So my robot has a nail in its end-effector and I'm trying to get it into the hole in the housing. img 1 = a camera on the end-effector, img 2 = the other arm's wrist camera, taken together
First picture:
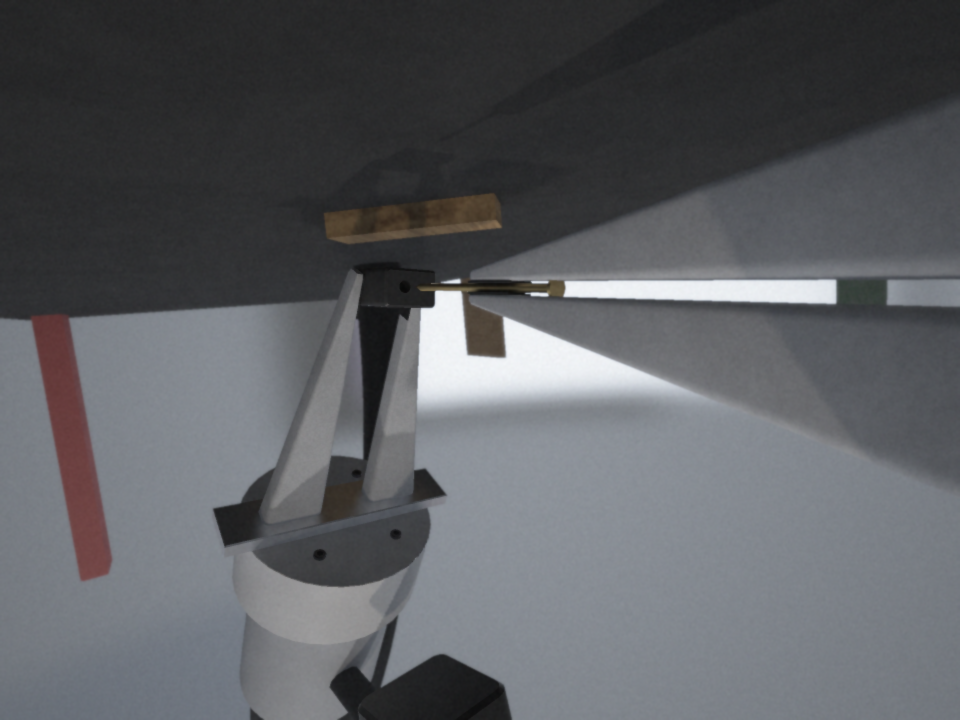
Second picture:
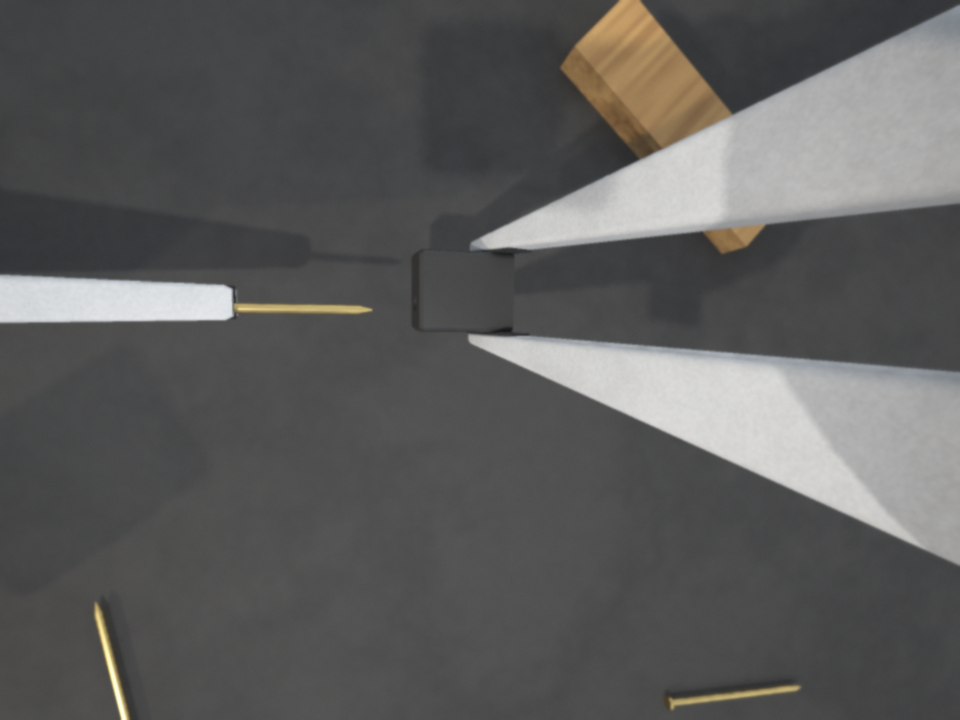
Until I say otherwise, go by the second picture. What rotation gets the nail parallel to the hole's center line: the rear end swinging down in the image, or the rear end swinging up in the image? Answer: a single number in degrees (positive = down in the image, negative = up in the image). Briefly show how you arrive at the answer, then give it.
Tip at (372, 310)
30 mm back along its center line: (238, 308)
If it were straight, that would be at (238, 308)
The difference has a component of 0.0 px down in the image
At about 4.41 px/mm, that's 0.0 / 4.41 = 0.0 mm
Its rear end leans asin(0.0 / 30) = 0° that way
So: 0
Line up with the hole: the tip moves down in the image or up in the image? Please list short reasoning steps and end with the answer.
Tip at (372, 310), hole at (415, 302)
Gap along the axis ≈ 10.6 mm
Pushed straight in, it lands at (415, 310)
Its miss has a component of 8.2 px down in the image
Scale that way ≈ 4.0 px/mm
Offset = 8.2 / 4.0 = 2.0 mm
So: Up
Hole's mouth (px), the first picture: (404, 286)
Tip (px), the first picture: (416, 286)
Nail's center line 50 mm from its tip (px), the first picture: (523, 288)
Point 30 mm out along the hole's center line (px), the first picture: (456, 287)
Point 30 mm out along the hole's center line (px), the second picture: (287, 300)
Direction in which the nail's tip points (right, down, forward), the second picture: [0.96, -0.02, 0.29]
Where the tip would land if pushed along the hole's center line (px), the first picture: (399, 286)
